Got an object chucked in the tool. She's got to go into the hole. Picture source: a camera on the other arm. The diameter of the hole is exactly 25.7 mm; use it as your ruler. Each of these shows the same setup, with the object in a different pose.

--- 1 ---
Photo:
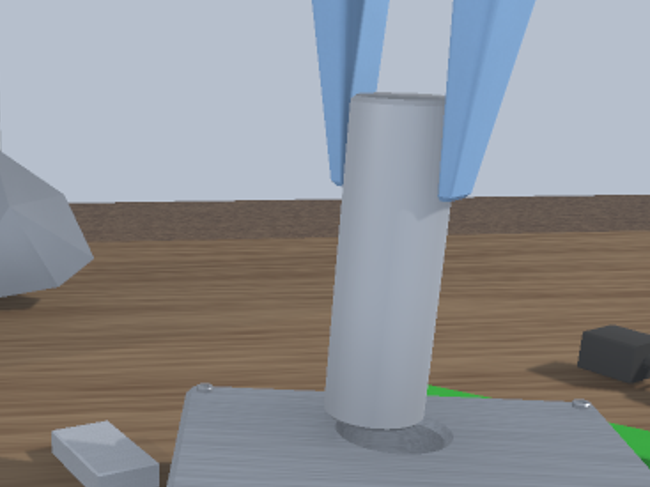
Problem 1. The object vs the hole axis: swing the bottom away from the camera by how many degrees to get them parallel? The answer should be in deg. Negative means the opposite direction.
0
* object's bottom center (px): [372, 413]
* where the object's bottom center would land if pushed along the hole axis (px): [371, 426]
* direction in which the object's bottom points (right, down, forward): [-0.02, 0.94, 0.35]

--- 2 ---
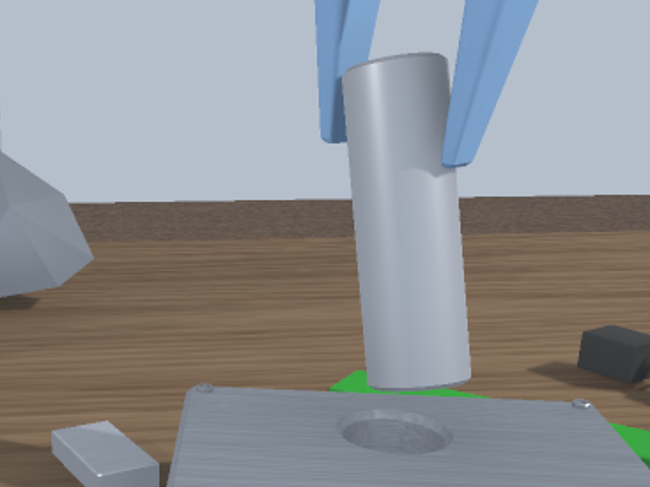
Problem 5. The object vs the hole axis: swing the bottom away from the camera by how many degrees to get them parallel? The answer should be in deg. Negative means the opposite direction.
11
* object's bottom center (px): [419, 384]
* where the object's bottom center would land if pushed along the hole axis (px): [414, 431]
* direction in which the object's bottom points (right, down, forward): [0.11, 0.99, 0.11]
